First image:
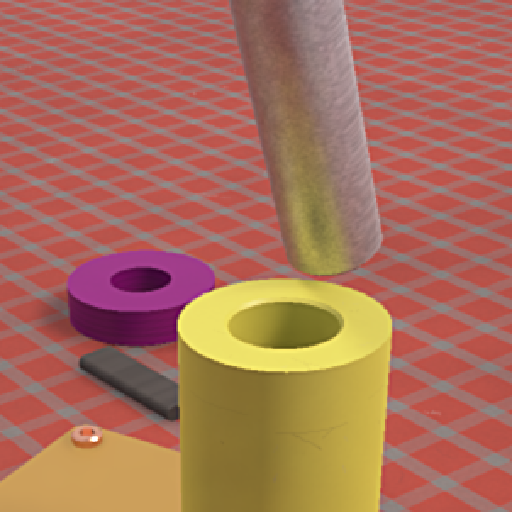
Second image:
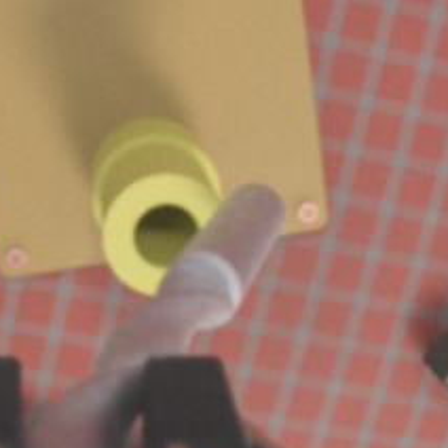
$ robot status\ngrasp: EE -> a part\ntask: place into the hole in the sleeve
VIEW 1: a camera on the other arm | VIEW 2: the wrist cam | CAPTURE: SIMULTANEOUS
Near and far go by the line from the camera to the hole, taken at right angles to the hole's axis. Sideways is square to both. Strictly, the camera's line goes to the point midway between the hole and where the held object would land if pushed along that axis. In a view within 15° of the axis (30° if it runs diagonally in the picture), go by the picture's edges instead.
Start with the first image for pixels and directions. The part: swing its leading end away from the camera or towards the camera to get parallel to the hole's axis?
towards

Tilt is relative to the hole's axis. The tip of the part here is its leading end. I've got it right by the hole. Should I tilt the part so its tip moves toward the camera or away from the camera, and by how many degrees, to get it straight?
Tip toward the camera, 13°

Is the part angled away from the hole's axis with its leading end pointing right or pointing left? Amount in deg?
11° right

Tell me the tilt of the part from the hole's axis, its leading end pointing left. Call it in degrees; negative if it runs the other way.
-11

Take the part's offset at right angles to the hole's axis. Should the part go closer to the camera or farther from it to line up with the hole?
Closer

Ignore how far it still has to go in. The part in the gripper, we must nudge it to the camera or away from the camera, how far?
To the camera, 18 mm.
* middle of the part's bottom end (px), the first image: (335, 252)
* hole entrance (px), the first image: (283, 322)
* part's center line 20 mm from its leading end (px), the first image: (309, 121)
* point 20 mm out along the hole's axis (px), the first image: (287, 164)
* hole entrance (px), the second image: (166, 236)
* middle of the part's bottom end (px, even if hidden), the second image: (255, 212)
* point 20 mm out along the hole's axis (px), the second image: (174, 265)
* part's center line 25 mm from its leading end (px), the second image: (234, 242)
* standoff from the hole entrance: 2 mm
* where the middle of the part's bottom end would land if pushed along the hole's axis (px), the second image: (254, 210)
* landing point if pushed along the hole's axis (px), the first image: (334, 264)

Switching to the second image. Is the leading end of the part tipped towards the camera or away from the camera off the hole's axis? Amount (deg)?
9° away

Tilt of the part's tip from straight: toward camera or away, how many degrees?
Away, 9°

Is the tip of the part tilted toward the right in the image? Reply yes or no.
yes

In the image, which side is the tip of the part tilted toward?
Right
